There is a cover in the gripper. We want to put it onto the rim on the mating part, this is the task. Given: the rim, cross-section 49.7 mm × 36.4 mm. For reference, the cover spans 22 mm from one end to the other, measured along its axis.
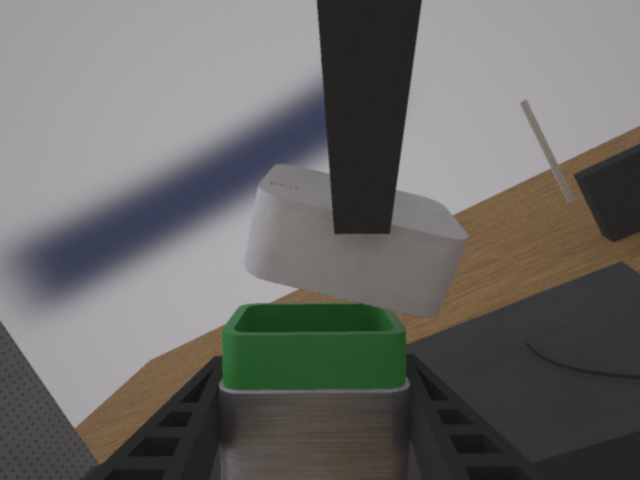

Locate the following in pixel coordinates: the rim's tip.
[313, 316]
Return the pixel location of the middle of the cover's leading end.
[342, 266]
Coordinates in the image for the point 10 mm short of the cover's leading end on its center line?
[350, 236]
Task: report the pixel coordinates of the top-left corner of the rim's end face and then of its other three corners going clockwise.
[241, 303], [386, 302], [410, 333], [217, 335]
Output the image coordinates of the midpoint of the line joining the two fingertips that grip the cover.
[355, 217]
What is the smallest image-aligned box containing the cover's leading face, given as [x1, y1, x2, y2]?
[237, 224, 445, 324]
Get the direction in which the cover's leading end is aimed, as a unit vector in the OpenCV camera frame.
[-0.22, 0.91, 0.34]
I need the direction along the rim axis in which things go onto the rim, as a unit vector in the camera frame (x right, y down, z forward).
[0.01, 1.00, 0.07]
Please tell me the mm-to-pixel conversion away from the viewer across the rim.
0.9
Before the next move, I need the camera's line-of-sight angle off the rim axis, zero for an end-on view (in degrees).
75
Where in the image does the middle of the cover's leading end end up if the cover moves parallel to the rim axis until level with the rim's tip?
[342, 314]
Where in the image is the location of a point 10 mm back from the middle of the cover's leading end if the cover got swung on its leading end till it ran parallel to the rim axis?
[341, 233]
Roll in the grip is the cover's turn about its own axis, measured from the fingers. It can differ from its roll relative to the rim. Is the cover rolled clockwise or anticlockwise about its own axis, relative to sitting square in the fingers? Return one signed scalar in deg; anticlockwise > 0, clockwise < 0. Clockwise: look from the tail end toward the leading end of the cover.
0
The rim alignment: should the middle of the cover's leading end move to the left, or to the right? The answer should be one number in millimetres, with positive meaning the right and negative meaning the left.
-9
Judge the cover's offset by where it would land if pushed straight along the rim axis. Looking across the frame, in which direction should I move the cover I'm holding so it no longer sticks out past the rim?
To the left.
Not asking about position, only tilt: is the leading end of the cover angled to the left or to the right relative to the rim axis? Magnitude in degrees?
14 degrees left
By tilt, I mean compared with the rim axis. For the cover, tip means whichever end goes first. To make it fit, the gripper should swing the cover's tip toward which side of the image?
Right
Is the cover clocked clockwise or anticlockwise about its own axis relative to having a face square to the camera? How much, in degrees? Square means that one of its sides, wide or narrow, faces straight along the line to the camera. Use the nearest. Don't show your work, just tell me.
6 degrees anticlockwise
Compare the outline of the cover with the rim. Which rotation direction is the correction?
Counterclockwise
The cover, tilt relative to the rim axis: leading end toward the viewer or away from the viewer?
Away
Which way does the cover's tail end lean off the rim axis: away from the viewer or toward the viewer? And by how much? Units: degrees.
16 degrees toward
